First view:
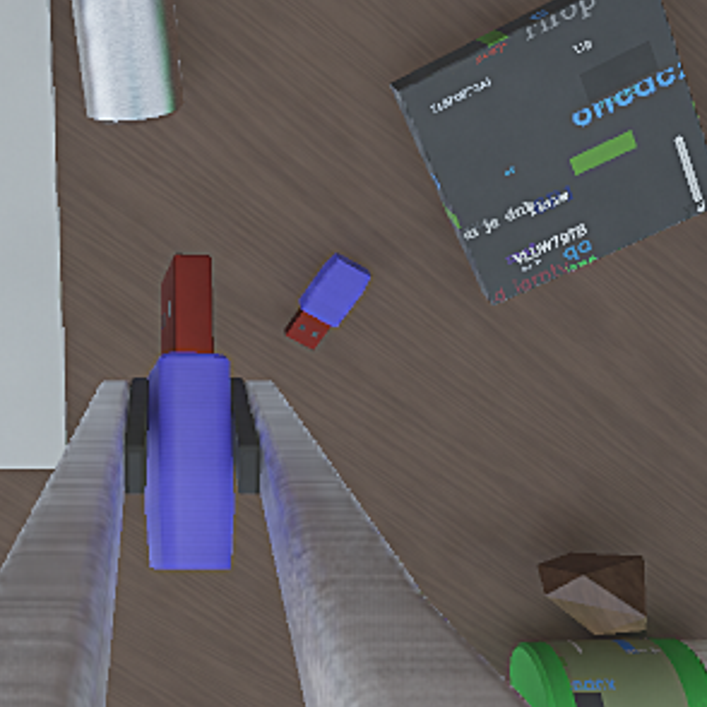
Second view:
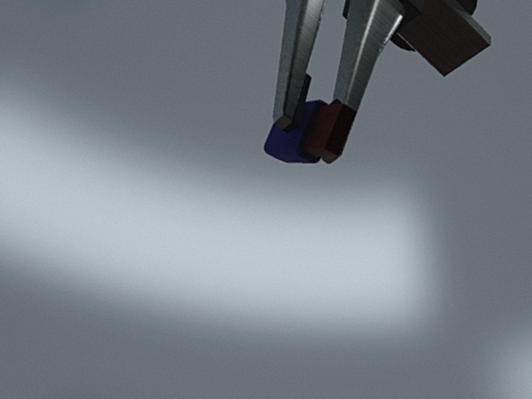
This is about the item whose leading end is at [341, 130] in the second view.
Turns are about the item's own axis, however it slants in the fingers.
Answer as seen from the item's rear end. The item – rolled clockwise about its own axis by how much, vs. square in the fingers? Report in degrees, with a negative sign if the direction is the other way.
8
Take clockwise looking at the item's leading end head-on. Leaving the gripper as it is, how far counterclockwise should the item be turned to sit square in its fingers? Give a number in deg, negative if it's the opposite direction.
-8
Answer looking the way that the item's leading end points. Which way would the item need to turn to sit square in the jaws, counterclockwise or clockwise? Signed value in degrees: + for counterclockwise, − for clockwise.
8
